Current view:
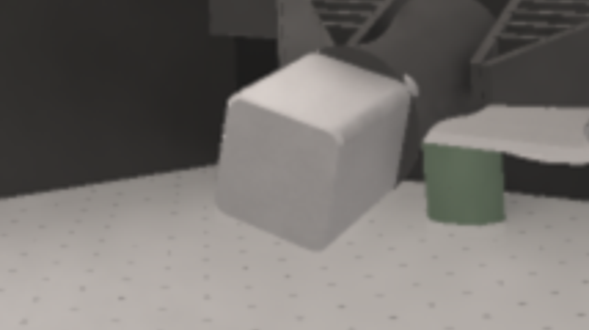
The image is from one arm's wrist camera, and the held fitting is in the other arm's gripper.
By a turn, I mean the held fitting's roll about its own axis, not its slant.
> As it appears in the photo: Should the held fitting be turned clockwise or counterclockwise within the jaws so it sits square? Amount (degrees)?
counterclockwise, 14°
